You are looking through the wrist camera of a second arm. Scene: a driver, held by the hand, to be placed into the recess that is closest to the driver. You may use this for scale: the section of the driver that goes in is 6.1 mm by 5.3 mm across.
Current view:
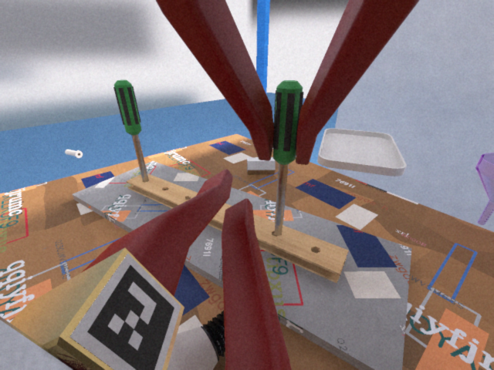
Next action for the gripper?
Twist the driver 3.8° counterclockwise, as seen from its upper end. Move the driver 1.6 mm left and 1.2 mm farther from the camera. Then slide it straight in.
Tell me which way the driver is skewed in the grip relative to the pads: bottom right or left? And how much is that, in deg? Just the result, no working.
0.0°
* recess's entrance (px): (275, 233)
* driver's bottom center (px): (278, 233)
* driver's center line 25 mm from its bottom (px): (280, 205)
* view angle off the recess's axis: 49.4°
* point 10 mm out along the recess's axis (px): (276, 222)
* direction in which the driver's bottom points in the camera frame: [0.00, 0.87, 0.49]
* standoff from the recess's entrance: 1.1 mm
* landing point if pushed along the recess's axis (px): (277, 234)
